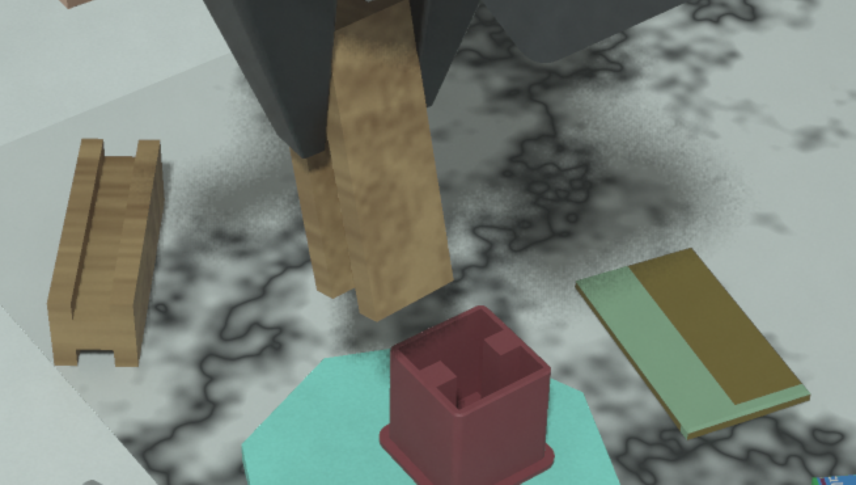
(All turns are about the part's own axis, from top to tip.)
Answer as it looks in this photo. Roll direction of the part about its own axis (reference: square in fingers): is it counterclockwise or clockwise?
counterclockwise
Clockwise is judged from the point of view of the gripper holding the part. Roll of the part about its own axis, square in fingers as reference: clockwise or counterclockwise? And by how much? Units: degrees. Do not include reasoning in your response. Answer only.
5 degrees counterclockwise
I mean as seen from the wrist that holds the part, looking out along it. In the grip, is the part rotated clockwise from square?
no
